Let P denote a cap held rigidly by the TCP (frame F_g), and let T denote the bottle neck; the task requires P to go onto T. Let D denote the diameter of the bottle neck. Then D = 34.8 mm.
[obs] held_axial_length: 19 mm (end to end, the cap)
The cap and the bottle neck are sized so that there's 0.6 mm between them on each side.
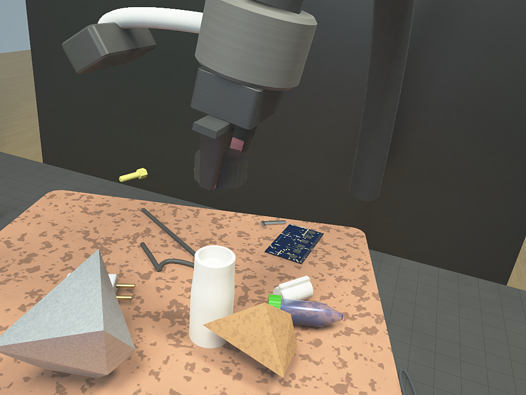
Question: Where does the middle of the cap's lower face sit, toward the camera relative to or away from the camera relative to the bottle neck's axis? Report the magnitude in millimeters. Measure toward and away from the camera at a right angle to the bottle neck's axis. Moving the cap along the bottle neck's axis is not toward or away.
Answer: 0.0 mm
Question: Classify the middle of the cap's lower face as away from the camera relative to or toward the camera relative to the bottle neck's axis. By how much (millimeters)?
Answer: 0.0 mm
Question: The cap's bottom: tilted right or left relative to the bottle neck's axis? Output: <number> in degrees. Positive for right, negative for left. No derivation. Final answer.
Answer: 0
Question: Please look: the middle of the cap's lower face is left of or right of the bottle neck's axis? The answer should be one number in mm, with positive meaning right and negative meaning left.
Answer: +0.1
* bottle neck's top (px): (215, 255)
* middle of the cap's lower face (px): (220, 178)
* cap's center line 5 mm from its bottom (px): (220, 172)
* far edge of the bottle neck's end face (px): (215, 245)
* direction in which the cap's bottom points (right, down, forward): [-0.10, 0.90, 0.43]
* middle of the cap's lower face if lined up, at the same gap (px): (220, 177)
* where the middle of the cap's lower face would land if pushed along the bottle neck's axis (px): (215, 255)
